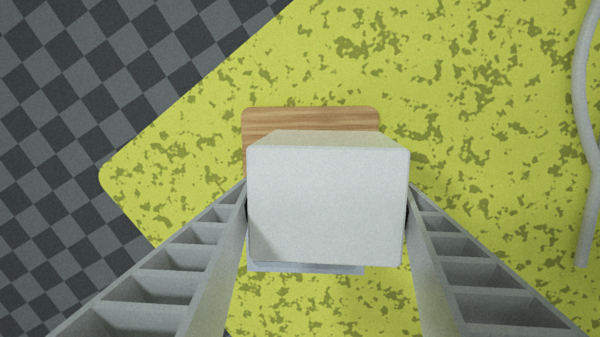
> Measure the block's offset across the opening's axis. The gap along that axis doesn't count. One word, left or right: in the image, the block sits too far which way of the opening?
right
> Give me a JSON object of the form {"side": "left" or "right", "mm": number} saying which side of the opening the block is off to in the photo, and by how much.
{"side": "right", "mm": 7.0}
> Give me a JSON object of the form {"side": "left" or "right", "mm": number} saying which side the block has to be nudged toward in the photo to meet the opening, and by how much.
{"side": "left", "mm": 7.0}
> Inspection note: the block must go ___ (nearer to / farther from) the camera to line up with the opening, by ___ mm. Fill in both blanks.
Farther from, 31.0 mm
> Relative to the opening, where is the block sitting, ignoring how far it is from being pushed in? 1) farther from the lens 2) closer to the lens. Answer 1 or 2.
2
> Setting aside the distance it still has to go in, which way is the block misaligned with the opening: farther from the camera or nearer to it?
Nearer
